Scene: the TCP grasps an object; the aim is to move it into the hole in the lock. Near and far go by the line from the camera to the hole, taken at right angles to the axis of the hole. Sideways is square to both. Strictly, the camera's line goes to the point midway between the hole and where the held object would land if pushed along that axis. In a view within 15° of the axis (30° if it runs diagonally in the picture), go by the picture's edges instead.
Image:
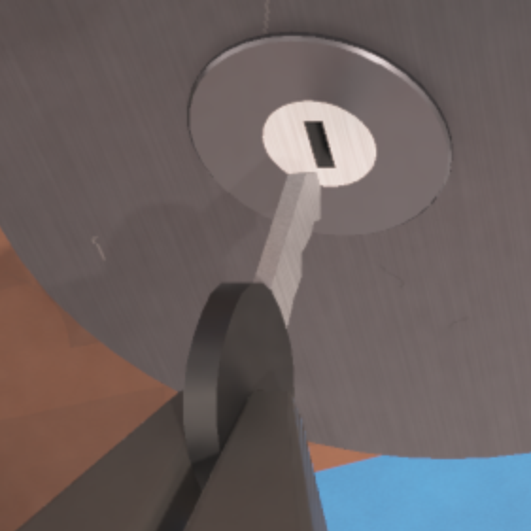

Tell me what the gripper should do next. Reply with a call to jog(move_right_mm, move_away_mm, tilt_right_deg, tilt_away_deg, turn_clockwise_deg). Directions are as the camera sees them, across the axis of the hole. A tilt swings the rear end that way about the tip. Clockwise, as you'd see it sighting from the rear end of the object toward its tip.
jog(0.0, 0.0, 0, 0, 0)
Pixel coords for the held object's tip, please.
[309, 179]
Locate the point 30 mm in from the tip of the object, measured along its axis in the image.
[246, 384]
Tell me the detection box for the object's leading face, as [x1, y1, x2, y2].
[299, 172, 320, 185]
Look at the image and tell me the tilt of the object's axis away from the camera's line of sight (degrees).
45°
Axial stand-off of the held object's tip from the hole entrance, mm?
5.9 mm
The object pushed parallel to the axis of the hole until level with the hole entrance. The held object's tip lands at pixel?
[320, 144]
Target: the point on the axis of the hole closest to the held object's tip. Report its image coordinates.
[309, 179]
